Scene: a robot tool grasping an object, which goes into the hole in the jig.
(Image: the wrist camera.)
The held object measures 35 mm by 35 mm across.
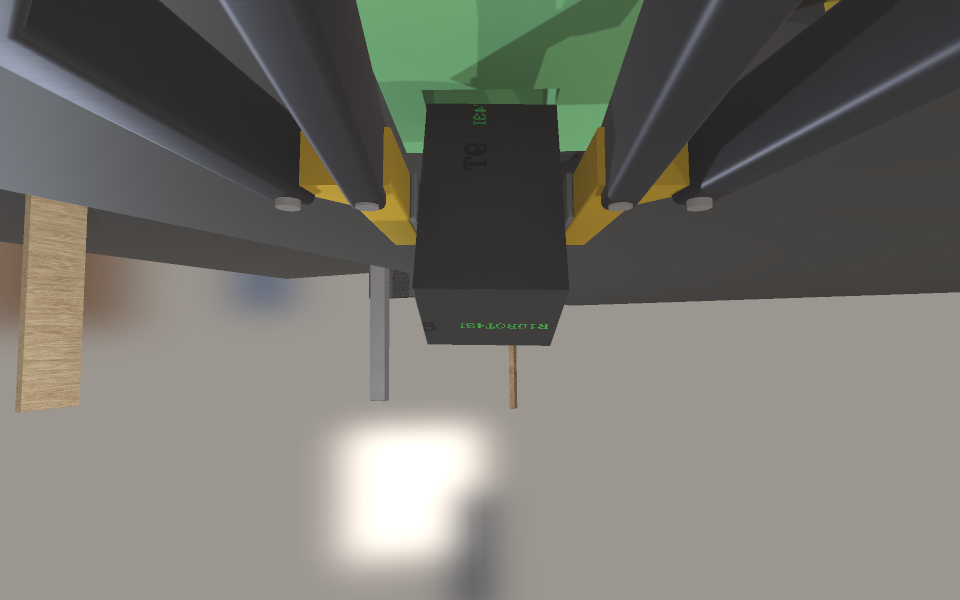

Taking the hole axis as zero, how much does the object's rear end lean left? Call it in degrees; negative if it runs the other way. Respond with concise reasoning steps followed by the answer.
Tip at [490, 148]
50 mm back along its center line: [489, 298]
If it were straight, that would be at [492, 314]
The difference has a component of 2.7 px left
At about 3.61 px/mm, that's 2.7 / 3.61 = 0.7 mm
Its rear end leans asin(0.7 / 50) = 1° that way, so its tip points right
Final answer: +1
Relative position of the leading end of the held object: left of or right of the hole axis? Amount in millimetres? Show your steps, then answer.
Tip at [490, 148], hole at [489, 118]
Gap along the axis ≈ 10.7 mm
Pushed straight in, it lands at [490, 114]
Its miss has a component of 0.6 px right
Scale that way ≈ 3.27 px/mm
Offset = 0.6 / 3.27 = 0.2 mm
Final answer: right, 0.2 mm
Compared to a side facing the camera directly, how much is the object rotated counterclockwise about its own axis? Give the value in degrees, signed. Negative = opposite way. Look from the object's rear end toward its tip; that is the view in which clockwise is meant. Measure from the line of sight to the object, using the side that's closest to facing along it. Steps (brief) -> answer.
Across its tip, its midline runs from [432, 148] to [548, 149]
Square to the camera, that would run from [432, 148] to [549, 148]
So it's rolled about 1° clockwise
Final answer: -1
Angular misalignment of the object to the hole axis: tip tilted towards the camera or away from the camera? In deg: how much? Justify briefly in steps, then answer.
If it were straight, the object would be seen about 70° from end-on
It's seen about 48° from end-on
Its rear end leans 70 - 48 = 22° towards the camera, so its tip points away from the camera
Final answer: away, 22°
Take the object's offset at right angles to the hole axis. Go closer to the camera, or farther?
Farther.
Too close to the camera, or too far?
Too close.
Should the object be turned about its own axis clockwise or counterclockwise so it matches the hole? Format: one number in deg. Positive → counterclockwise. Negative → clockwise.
0
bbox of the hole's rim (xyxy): [421, 88, 560, 142]
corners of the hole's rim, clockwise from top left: [421, 90], [560, 88], [543, 141], [434, 142]
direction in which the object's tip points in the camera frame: [0.01, -0.90, 0.43]
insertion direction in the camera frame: [-0.01, -1.00, 0.07]
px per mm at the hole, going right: 3.2
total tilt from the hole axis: 22°
